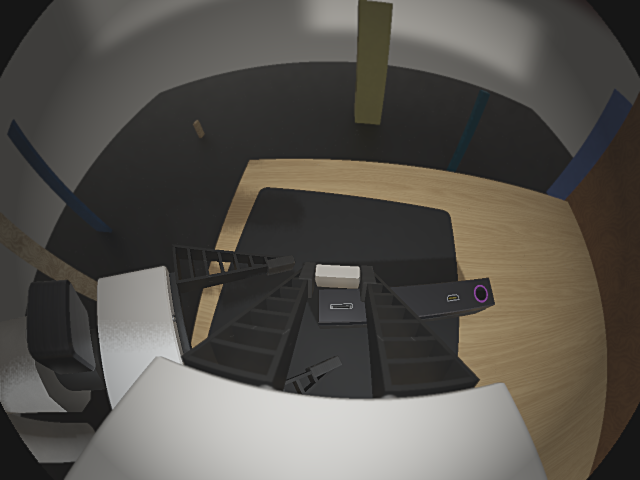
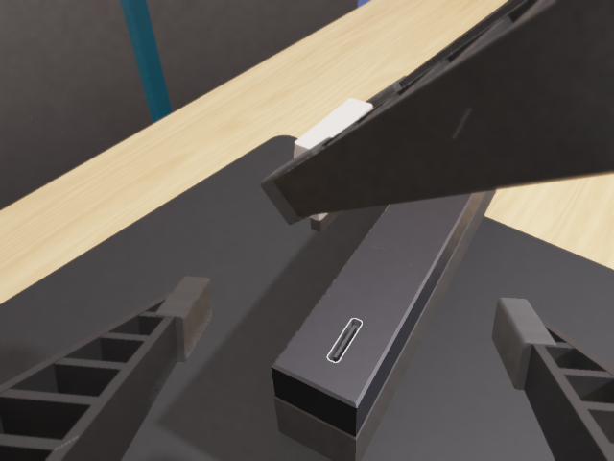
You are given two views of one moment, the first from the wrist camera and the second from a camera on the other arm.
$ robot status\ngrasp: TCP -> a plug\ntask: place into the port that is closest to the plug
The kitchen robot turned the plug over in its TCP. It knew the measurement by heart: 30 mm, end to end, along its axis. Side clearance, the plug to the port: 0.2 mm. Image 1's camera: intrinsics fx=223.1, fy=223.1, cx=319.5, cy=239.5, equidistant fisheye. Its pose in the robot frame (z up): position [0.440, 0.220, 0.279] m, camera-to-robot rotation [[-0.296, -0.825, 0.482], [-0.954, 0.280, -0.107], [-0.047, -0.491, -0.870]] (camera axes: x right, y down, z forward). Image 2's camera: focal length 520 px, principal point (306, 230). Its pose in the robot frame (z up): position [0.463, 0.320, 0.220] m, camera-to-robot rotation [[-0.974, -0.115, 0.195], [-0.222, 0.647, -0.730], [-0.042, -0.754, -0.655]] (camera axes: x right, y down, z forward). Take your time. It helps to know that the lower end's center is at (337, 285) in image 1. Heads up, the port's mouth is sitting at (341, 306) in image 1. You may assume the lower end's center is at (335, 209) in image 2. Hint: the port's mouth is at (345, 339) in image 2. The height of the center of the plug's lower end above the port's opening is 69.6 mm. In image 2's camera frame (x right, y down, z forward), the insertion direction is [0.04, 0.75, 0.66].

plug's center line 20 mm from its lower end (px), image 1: (337, 276)
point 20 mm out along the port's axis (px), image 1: (342, 301)
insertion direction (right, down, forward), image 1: [0.05, 0.49, 0.87]
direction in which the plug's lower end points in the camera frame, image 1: [0.08, 0.47, 0.88]
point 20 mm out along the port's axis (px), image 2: (345, 306)
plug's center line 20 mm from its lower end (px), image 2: (335, 155)
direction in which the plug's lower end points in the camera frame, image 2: [0.04, 0.73, 0.68]
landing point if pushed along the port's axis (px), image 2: (336, 349)
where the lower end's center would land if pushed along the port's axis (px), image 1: (335, 305)
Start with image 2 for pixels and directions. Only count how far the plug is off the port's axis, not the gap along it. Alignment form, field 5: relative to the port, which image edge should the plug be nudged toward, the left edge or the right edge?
Right edge
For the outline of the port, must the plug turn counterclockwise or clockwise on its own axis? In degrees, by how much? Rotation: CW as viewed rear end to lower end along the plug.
5° counterclockwise
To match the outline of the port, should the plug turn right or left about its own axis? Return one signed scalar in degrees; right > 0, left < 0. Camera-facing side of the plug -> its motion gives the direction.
5
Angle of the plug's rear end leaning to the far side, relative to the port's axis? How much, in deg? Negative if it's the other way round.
-2
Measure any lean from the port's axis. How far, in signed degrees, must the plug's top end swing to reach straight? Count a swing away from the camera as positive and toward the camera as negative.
+2°
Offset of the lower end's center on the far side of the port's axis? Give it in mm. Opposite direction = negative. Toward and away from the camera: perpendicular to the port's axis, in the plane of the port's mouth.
-5
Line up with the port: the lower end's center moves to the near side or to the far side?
far side
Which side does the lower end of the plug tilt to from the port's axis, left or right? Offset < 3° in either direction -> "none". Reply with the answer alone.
none
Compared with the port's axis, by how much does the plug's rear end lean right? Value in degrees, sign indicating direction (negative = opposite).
0
